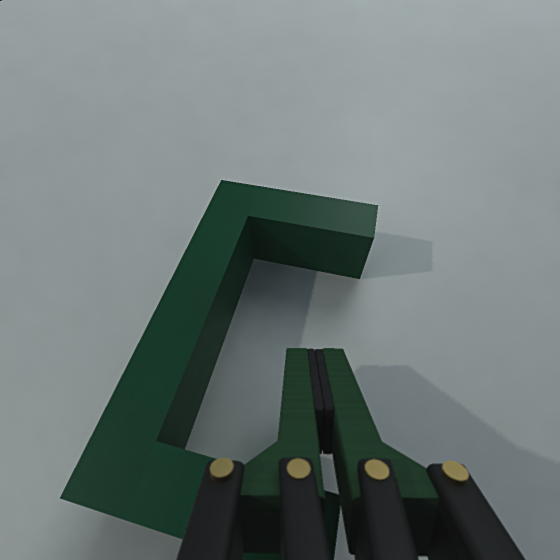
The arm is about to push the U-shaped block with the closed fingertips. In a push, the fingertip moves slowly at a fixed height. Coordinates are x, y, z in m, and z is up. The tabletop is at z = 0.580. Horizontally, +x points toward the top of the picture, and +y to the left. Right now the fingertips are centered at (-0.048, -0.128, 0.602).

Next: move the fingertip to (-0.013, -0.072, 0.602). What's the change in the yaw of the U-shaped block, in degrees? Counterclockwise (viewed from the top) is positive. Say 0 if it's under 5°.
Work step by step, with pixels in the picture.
The push goes from (314, 367) to (175, 286).
In the picture, it goes mostly left.
The center of mass is at (235, 328). Projected to the push's height, it's at (233, 321).
The push's line passes through the center of mass.
Pushing left, through the center of mass, slides it with almost no turn.
Answer: 0

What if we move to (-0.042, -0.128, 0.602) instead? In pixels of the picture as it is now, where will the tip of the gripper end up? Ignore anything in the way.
(313, 352)

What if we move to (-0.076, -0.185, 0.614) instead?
(523, 451)
